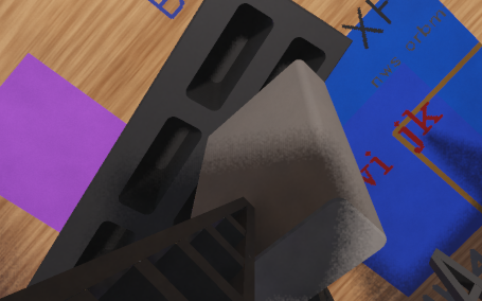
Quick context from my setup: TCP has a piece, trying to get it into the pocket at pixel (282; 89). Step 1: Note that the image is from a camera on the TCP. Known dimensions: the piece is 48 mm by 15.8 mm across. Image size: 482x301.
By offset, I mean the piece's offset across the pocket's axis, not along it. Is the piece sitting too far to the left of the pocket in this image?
Yes
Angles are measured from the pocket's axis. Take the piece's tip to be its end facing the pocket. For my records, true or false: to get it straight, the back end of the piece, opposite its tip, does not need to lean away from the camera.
True
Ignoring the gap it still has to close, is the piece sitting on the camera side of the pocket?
Yes
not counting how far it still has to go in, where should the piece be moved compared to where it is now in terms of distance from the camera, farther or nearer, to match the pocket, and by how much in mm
farther, 6.2 mm
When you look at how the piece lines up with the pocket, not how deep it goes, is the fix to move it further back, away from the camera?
Yes
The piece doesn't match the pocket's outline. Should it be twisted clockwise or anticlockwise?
anticlockwise
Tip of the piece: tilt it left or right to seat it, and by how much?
Left by 6°
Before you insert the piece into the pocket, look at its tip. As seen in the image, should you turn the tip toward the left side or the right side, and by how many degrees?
The left side, 6 degrees
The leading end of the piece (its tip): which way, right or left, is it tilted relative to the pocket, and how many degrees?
Right, 6°
